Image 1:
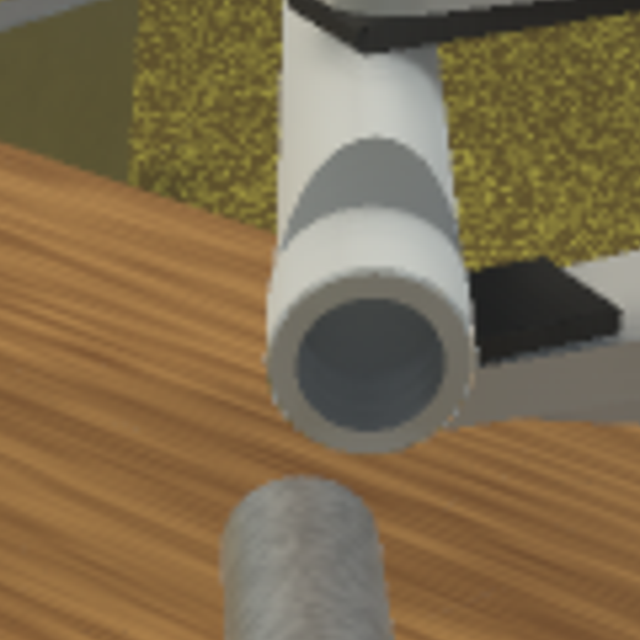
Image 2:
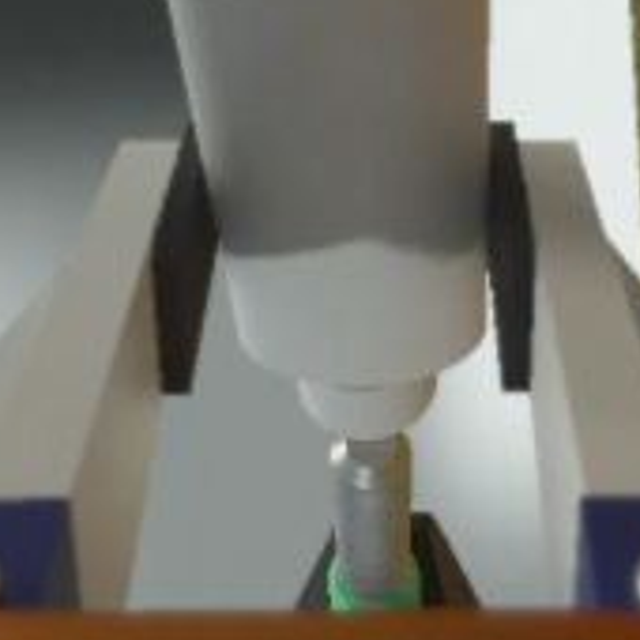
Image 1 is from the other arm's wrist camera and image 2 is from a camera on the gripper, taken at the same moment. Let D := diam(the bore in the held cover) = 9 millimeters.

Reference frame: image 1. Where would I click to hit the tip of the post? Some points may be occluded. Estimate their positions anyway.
(298, 531)
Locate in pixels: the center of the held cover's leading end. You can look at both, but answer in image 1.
(370, 366)
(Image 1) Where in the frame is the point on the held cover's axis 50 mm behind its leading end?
(358, 64)
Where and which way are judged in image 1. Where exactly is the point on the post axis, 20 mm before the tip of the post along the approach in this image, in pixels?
(283, 369)
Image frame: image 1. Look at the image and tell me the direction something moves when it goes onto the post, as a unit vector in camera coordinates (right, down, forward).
[-0.02, 0.58, -0.81]
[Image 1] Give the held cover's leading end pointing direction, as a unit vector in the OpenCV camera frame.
[-0.07, 0.61, -0.79]
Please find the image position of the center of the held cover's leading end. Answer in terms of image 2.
(368, 379)
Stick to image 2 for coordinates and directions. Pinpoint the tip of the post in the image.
(371, 445)
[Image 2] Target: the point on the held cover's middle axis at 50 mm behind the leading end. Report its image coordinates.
(331, 8)
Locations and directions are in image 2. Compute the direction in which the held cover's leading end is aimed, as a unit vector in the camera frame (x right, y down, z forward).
[0.03, 0.60, 0.80]
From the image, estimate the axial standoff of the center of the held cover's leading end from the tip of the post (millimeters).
20.5 mm
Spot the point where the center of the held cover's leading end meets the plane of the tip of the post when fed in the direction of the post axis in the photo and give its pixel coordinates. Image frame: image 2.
(371, 490)
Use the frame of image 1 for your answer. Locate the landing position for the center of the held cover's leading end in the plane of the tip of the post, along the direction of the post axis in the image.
(396, 531)
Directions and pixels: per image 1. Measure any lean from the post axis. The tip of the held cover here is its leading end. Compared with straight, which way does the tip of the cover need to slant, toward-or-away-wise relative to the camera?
Toward the camera
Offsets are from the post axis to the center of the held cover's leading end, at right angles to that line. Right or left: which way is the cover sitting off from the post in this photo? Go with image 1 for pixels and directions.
right
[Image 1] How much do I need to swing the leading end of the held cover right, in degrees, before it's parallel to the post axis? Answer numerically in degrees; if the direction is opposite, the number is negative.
3
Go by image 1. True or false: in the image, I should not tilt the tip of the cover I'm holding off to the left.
True
